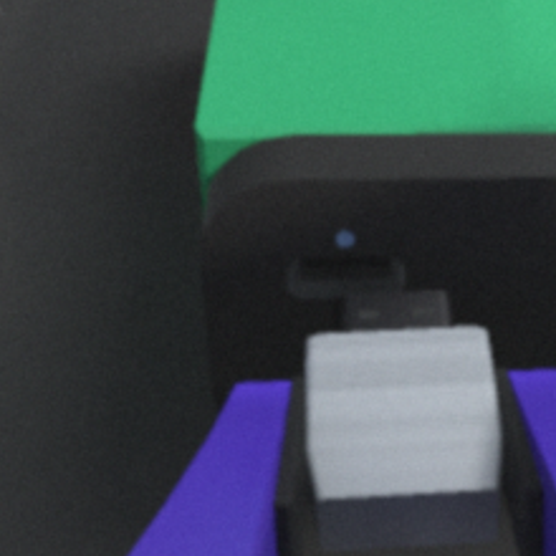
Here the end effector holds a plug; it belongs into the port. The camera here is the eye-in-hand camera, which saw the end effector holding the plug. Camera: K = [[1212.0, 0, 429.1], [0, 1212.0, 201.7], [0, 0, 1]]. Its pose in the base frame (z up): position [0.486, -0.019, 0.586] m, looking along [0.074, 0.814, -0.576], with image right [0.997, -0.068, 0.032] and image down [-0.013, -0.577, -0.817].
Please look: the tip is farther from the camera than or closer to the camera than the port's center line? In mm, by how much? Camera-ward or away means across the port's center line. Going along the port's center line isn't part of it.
Closer, 0.3 mm

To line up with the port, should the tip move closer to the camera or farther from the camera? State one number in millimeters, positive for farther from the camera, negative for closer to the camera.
0.3

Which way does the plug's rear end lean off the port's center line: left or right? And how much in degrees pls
0°

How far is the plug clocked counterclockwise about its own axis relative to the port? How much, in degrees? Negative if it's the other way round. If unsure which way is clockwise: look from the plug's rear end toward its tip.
2

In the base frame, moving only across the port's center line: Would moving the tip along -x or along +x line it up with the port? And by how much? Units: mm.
-x, 5.5 mm

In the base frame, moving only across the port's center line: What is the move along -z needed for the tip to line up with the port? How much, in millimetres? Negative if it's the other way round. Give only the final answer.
0.5

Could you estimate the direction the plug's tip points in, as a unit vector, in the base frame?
[0.00, 1.00, 0.00]

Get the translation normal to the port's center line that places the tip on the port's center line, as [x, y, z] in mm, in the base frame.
[-5.5, 0.0, -0.5]

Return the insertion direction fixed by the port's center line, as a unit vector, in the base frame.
[0.00, 1.00, 0.00]
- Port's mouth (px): (345, 277)
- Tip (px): (394, 310)
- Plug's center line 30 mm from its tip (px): (408, 516)
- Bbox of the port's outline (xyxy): [286, 256, 404, 297]
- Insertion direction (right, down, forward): [-0.07, -0.58, 0.81]
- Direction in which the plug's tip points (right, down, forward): [-0.07, -0.58, 0.81]
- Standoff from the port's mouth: 6.9 mm
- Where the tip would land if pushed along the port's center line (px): (391, 273)
